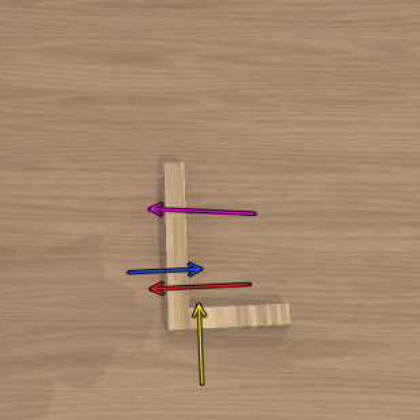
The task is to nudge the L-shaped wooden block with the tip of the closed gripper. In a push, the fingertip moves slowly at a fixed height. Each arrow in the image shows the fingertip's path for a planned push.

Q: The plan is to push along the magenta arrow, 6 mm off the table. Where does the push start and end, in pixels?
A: From (254, 213) to (150, 208)

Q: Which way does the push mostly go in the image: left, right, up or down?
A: left

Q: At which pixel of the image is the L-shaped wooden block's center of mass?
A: (198, 272)

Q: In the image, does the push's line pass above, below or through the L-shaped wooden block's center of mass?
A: Above it

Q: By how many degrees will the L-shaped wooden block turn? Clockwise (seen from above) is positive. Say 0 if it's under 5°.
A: -23
